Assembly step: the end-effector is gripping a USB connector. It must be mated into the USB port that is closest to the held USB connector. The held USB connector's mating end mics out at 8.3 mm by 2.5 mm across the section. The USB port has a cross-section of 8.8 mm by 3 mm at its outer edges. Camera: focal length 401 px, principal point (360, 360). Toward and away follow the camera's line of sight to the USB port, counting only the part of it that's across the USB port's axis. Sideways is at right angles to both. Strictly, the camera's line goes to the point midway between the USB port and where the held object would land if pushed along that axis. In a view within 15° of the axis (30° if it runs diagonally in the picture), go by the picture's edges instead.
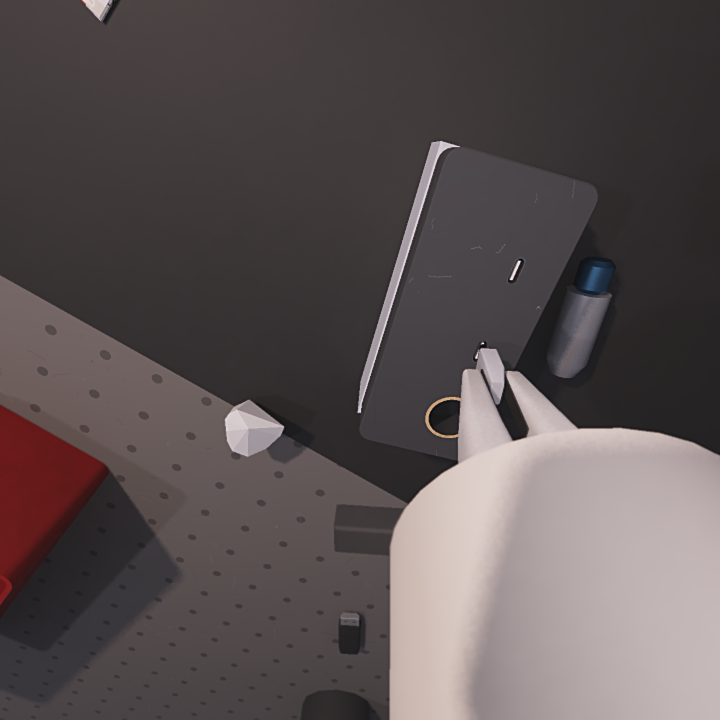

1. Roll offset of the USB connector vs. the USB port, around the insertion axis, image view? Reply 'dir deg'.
ccw 13.1

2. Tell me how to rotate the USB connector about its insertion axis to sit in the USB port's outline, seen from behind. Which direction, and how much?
Clockwise, 13.1 degrees

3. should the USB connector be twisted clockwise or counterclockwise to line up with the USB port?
clockwise

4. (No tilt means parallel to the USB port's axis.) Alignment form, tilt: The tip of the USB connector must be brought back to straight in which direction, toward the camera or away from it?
The tip must be brought back 2.2° away from the camera.

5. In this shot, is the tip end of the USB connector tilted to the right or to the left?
It's tilted to the right.
